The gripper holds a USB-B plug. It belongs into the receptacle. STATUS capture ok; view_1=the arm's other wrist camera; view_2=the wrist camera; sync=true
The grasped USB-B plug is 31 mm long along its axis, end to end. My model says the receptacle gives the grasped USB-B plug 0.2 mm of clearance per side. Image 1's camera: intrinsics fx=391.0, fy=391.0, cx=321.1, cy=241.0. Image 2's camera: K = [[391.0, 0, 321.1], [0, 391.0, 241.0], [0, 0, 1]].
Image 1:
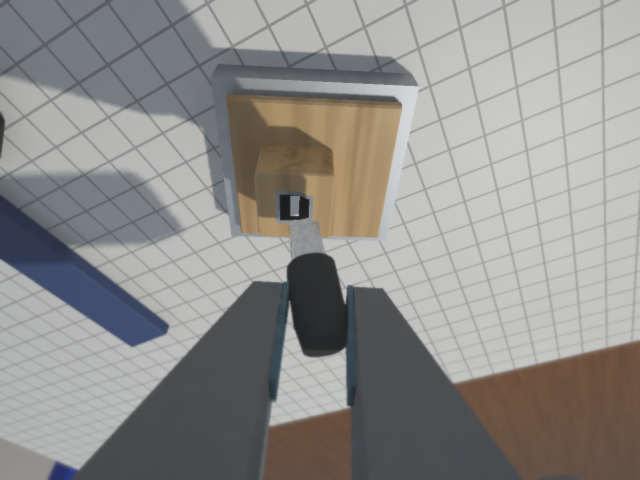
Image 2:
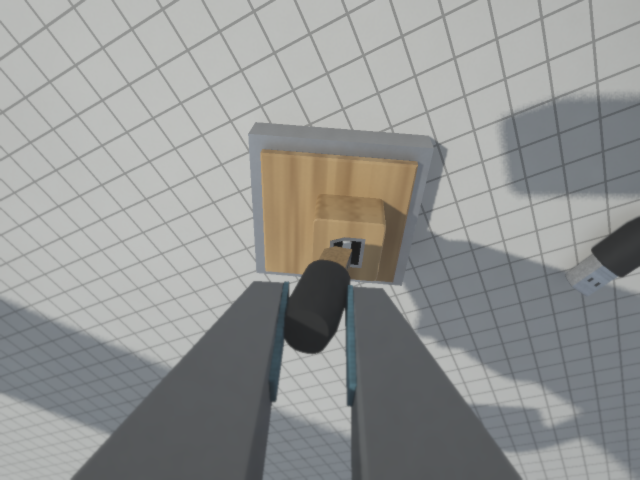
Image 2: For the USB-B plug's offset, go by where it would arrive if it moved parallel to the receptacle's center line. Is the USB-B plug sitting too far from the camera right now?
No
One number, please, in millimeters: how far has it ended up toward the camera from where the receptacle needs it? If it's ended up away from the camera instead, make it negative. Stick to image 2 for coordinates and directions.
+2.1 mm
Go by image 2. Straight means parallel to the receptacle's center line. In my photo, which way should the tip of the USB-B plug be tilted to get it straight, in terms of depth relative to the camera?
Toward the camera
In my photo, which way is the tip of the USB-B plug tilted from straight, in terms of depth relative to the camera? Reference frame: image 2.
Away from the camera
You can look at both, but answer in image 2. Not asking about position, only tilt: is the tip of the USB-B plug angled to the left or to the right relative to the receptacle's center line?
right
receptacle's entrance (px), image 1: (294, 208)
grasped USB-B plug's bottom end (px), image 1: (303, 229)
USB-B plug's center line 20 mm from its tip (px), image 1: (315, 298)
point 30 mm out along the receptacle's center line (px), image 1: (287, 296)
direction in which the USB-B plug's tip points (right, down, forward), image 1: [-0.17, -0.77, 0.61]
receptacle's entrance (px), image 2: (346, 252)
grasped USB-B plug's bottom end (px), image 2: (337, 259)
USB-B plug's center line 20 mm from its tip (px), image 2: (319, 301)
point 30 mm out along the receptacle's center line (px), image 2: (343, 335)
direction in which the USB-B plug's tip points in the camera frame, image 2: [0.23, -0.41, 0.88]
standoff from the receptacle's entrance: 6.2 mm
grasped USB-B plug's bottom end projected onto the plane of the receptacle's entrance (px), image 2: (338, 246)
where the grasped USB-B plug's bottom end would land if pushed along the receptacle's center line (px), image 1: (303, 214)
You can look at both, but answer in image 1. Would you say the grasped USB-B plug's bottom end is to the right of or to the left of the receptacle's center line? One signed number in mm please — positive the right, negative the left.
2.6
